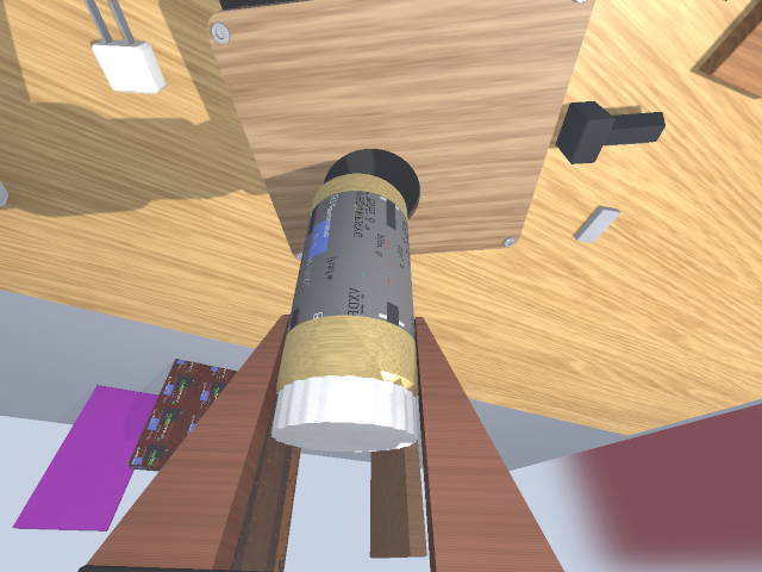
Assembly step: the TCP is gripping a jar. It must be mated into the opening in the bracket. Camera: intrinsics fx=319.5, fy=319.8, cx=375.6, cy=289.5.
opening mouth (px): (371, 196)
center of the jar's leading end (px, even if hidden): (359, 212)
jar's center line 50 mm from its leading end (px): (354, 295)
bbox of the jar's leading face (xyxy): [316, 174, 402, 242]
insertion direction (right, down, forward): [0.00, -0.76, 0.65]
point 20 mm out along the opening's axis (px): (371, 220)
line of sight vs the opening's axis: 33.0°
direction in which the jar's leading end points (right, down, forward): [0.01, -0.81, 0.58]
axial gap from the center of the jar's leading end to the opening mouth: 10.7 mm
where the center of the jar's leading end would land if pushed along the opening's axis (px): (360, 199)
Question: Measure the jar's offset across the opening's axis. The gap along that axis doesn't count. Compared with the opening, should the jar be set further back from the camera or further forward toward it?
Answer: Further forward
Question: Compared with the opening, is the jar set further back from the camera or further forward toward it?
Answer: Further back
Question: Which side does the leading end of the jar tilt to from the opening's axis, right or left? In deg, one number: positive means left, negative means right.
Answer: -0.6
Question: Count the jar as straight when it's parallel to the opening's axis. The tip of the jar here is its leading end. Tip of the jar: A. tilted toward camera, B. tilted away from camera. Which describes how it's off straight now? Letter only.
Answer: A
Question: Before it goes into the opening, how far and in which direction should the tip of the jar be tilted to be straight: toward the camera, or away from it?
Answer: 5.2° away from the camera
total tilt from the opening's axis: 5.2°
